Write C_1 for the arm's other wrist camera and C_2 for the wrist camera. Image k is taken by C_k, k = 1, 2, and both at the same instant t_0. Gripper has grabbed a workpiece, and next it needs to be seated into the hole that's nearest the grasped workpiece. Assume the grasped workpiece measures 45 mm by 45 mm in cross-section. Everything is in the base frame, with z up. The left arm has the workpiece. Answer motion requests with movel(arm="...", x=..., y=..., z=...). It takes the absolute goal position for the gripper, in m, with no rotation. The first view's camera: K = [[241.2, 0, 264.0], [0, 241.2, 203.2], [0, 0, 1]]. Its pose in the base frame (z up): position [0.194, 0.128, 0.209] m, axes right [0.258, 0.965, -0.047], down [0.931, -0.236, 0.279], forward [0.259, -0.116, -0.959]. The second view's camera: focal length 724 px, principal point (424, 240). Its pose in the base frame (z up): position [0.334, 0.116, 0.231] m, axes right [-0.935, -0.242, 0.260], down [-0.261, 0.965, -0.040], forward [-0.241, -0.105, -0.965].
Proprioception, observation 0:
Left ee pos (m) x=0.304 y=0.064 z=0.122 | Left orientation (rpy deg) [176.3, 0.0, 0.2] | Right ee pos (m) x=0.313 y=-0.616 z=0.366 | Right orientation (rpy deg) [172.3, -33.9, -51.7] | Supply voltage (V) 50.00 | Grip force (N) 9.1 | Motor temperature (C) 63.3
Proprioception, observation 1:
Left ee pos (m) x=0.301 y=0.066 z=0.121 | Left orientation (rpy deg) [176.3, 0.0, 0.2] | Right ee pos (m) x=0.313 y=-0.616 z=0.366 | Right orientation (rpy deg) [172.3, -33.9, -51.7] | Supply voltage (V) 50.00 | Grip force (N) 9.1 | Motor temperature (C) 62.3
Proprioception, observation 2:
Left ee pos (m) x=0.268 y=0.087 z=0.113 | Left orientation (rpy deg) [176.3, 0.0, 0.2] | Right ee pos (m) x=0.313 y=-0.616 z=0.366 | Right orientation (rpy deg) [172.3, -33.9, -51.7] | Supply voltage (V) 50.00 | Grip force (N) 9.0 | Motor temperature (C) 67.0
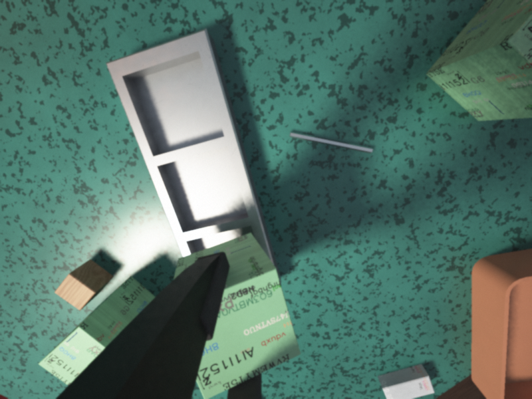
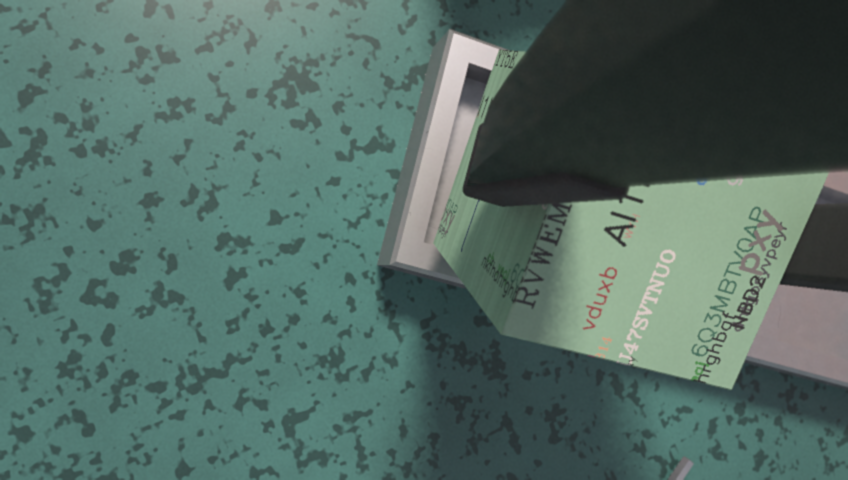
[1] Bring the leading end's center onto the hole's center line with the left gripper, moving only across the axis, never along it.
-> movel(arm="left", x=0.267, y=0.085, z=0.113)
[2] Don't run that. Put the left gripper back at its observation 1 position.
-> movel(arm="left", x=0.301, y=0.066, z=0.121)
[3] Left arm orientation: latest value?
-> [176.3, 0.0, 0.2]
